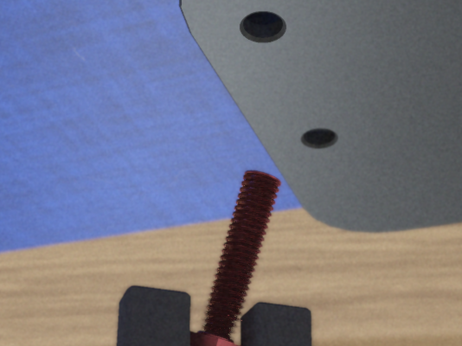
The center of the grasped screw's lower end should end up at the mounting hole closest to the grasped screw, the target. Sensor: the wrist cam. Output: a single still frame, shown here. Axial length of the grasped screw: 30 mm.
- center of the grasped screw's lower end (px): (263, 176)
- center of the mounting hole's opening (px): (262, 27)
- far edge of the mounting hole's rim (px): (262, 40)
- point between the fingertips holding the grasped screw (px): (216, 304)
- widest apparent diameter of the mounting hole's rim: 40 px
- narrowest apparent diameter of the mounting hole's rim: 27 px
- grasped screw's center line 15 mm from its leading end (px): (234, 272)
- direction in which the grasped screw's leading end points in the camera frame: [0.28, -0.96, 0.07]

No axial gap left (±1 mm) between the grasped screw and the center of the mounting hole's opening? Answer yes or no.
no
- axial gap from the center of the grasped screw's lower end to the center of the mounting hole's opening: 26.4 mm
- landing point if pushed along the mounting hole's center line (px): (263, 29)
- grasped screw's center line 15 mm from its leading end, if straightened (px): (263, 269)

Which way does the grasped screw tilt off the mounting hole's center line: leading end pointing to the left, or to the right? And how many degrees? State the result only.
16° right

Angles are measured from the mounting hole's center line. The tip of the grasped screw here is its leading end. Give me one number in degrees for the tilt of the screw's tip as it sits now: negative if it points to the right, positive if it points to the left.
-16°

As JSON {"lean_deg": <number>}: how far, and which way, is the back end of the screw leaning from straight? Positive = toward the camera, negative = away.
{"lean_deg": -14}

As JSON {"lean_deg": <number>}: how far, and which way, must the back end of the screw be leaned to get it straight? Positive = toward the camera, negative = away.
{"lean_deg": 14}
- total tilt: 22°
